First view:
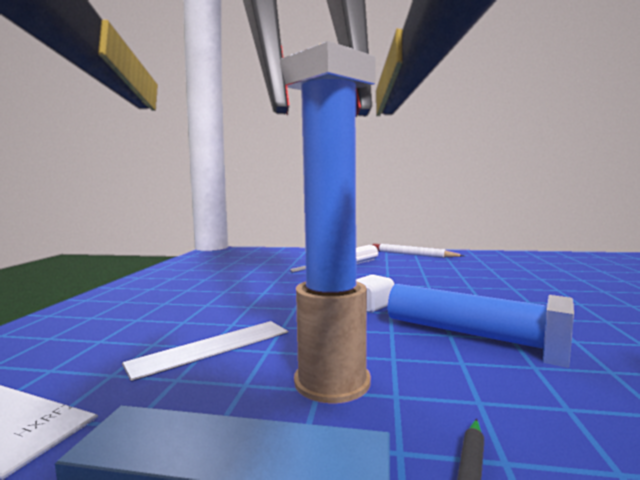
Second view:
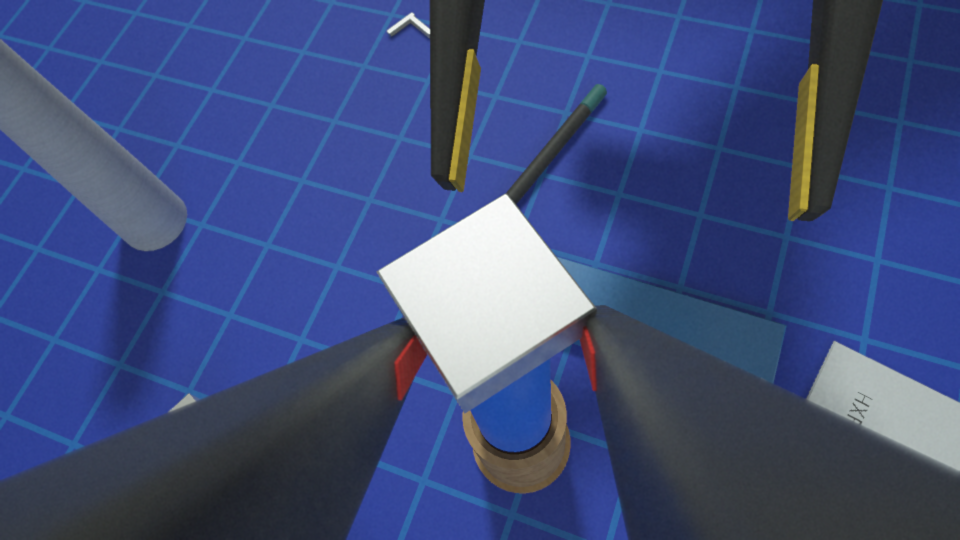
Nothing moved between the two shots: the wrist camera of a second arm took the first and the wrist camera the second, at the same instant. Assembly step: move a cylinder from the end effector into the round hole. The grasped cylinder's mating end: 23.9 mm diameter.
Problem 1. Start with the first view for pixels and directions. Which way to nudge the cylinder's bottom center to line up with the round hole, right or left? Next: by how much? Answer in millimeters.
0 mm
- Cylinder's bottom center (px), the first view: x=331, y=284
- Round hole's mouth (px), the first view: x=331, y=287
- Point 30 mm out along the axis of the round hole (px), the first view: x=330, y=224
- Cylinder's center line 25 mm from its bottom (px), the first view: x=330, y=232
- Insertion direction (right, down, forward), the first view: [0.01, 0.99, 0.15]
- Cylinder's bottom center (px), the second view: x=513, y=413
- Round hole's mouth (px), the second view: x=514, y=415
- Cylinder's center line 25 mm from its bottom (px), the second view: x=509, y=394
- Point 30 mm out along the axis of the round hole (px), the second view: x=507, y=391
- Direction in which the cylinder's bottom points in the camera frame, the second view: [0.10, 0.40, 0.91]
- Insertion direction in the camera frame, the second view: [0.10, 0.40, 0.91]
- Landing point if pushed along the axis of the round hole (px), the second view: x=514, y=414
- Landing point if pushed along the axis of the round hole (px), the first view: x=331, y=287
